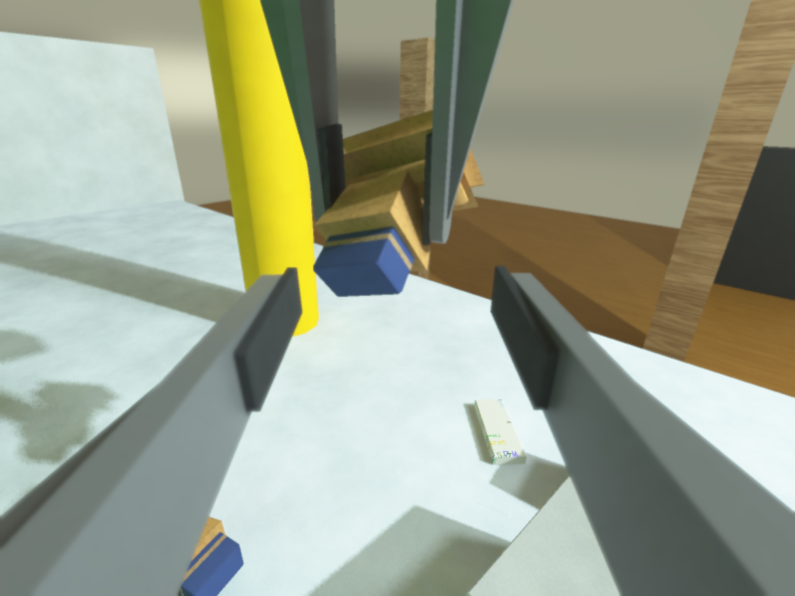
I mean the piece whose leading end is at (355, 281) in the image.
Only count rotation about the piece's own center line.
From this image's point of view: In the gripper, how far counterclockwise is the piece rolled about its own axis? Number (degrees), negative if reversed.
20

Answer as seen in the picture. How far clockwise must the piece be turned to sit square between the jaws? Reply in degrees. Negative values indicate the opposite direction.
20

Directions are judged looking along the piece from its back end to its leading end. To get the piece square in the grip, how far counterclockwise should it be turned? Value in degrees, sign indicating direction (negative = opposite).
20
